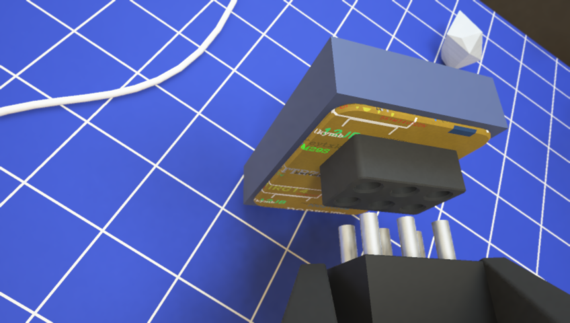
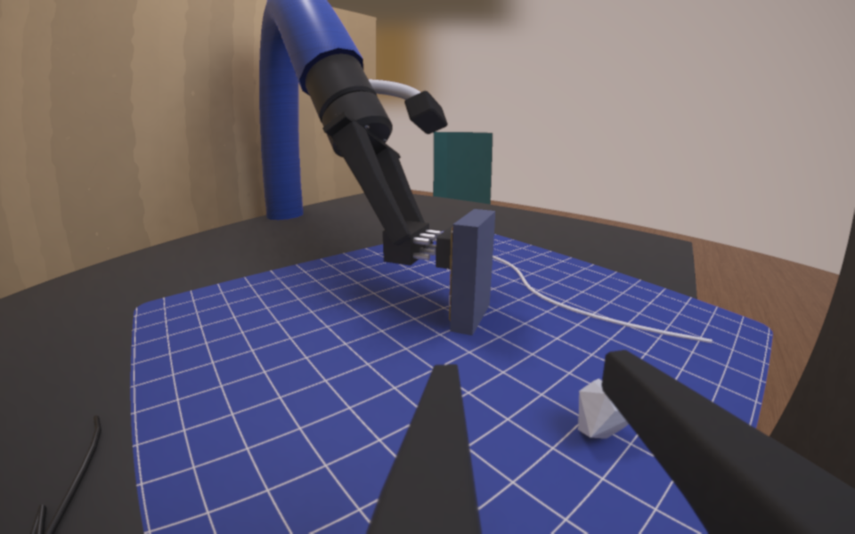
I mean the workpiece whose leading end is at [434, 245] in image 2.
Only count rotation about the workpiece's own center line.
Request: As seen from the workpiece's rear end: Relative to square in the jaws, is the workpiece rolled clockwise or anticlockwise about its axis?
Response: Clockwise
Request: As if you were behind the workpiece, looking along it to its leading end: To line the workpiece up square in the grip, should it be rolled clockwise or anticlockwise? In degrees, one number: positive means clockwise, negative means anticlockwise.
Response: -23
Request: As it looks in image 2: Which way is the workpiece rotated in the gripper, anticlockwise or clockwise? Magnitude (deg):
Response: Anticlockwise, 23 degrees
